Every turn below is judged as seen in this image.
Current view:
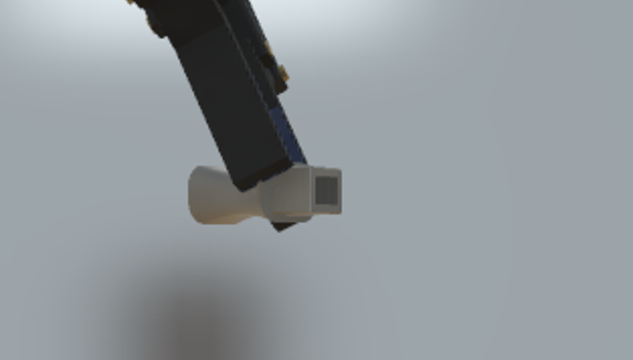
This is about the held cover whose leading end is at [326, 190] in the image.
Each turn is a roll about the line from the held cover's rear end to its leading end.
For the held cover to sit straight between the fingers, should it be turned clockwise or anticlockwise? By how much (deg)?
18.9 degrees clockwise
